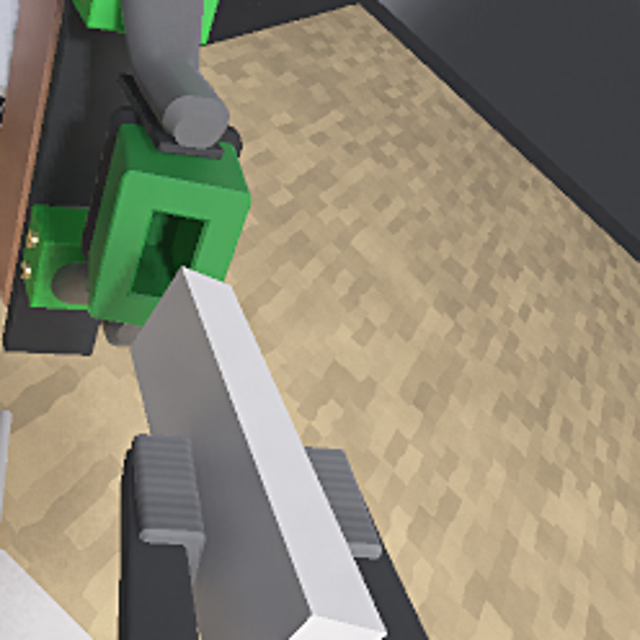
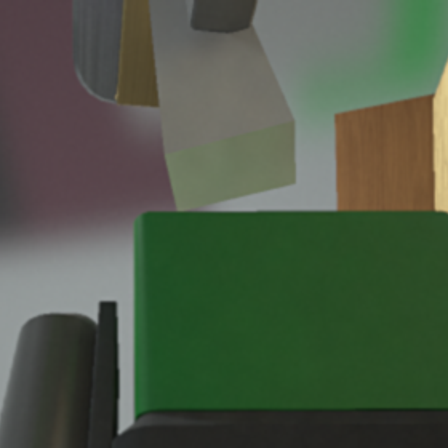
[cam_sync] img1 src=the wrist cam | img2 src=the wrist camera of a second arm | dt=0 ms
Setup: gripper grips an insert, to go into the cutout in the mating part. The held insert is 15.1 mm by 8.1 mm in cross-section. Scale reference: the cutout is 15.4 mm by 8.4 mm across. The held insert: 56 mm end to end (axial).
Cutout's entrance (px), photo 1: (167, 259)
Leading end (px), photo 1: (179, 317)
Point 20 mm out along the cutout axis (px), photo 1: (177, 330)
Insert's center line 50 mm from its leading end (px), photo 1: (280, 614)
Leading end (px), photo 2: (231, 169)
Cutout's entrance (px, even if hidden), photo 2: (268, 289)
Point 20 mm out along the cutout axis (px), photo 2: (245, 166)
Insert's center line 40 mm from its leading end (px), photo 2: (200, 43)
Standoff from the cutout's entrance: 19.2 mm
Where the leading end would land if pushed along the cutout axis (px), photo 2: (251, 289)
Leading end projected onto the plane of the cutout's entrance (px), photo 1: (169, 250)

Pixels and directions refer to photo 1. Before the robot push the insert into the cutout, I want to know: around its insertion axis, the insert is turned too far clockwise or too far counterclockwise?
Too far clockwise

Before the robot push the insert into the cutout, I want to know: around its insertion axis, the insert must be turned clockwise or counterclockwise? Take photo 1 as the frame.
Counterclockwise

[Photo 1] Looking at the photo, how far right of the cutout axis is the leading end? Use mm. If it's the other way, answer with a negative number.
+0.6

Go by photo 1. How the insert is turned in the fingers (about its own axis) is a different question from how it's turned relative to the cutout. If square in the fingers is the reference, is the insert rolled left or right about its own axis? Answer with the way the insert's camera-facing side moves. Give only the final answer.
Right

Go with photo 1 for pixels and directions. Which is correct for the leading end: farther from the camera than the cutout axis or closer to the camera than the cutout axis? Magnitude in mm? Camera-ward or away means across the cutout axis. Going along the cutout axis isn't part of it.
Closer, 1.6 mm

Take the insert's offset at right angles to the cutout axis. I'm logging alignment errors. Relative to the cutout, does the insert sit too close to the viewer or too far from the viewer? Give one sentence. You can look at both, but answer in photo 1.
It sits too close to the viewer.

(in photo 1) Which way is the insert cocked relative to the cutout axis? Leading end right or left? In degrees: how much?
Left, 6°

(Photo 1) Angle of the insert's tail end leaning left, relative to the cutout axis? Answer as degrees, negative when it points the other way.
-6

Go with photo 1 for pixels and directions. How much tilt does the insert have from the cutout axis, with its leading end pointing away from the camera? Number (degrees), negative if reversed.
-2

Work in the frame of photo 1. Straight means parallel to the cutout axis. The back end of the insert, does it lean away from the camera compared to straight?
Yes

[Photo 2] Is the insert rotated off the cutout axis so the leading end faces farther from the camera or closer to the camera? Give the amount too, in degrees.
Closer, 6°

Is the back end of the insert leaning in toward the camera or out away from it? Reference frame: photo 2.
away
